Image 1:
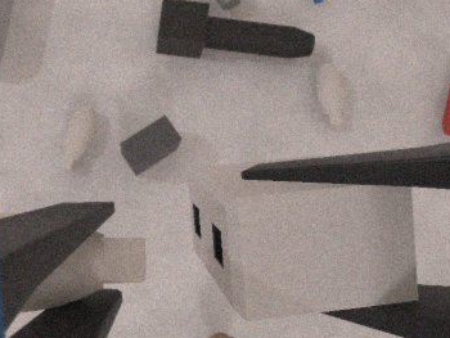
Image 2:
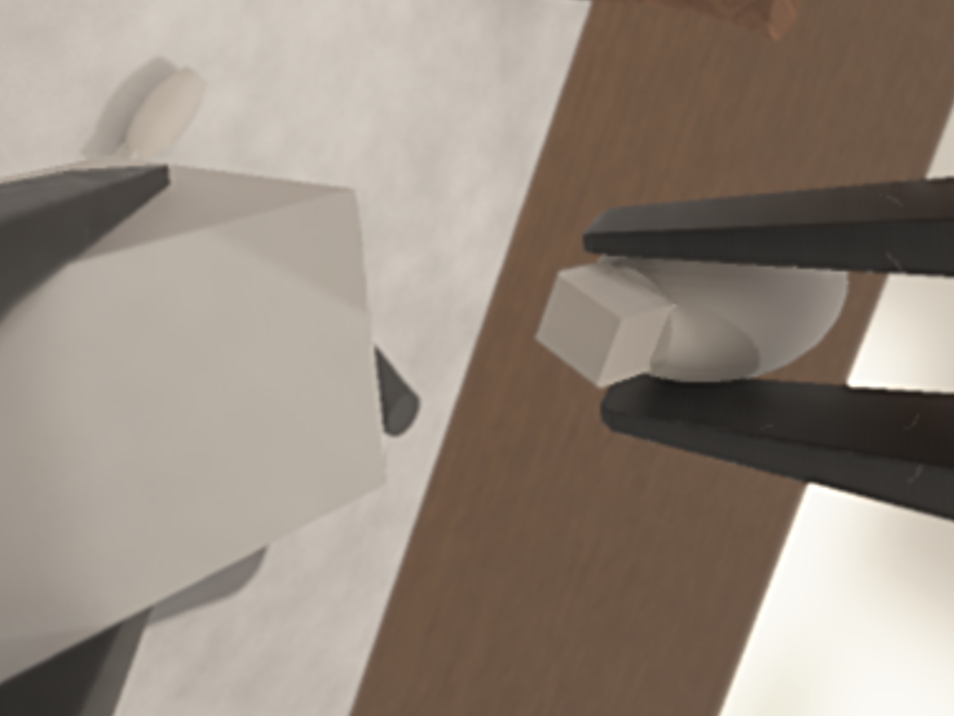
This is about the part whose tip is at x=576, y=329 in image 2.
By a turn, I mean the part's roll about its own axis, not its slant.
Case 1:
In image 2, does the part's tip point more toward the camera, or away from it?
Toward
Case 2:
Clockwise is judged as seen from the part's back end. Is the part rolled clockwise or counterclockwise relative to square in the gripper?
Counterclockwise
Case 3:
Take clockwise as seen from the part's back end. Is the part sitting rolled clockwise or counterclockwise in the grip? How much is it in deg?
Counterclockwise, 24°
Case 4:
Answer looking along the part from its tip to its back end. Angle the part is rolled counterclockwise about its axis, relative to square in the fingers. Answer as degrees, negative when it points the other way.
-24
